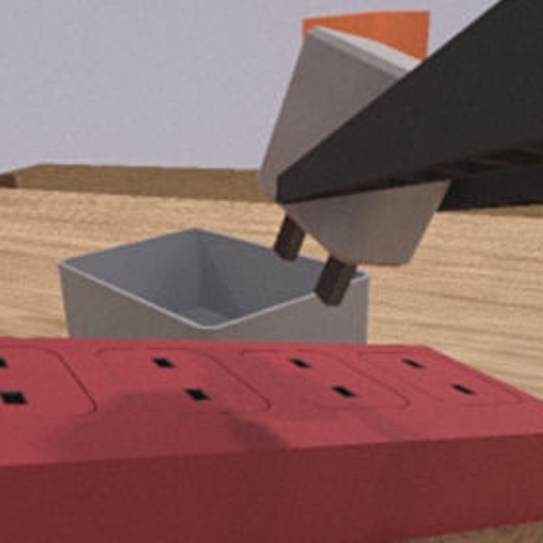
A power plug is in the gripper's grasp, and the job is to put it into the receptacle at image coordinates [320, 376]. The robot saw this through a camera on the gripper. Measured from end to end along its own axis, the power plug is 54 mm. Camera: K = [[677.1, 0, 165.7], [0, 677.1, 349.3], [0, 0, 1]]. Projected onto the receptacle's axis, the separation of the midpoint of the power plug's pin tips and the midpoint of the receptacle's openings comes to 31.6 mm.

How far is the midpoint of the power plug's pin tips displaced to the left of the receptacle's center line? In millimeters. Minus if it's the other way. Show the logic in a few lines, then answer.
Tip at [303, 277], receptacle at [320, 376]
Gap along the axis ≈ 31.6 mm
Pushed straight in, it lands at [277, 391]
Its miss has a component of 38.5 px to the left
Scale that way ≈ 3.62 px/mm
Offset = 38.5 / 3.62 = 10.6 mm
Answer: +10.6
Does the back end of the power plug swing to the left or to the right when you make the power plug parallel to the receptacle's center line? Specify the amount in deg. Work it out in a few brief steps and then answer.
Tip at [303, 277]
50 mm back along its center line: [386, 75]
If it were straight, that would be at [350, 67]
The difference has a component of 37.6 px to the right
At about 4.59 px/mm, that's 37.6 / 4.59 = 8.2 mm
Its back end leans asin(8.2 / 50) = 9° that way, so its tip points to the left
Answer: left, 9°
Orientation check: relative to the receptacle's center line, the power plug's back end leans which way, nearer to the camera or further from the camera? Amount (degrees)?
nearer, 13°
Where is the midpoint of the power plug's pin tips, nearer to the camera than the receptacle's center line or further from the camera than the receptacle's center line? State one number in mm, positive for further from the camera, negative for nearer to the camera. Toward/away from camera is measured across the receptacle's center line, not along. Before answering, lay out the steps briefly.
Tip at [303, 277], receptacle at [320, 376]
Gap along the axis ≈ 31.6 mm
Pushed straight in, it lands at [277, 391]
Its miss has a component of 24.8 px nearer to the camera
Scale that way ≈ 1.13 px/mm
Offset = 24.8 / 1.13 = 21.9 mm
Answer: -21.9
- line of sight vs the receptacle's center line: 72°
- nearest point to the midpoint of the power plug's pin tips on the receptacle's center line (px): [346, 272]
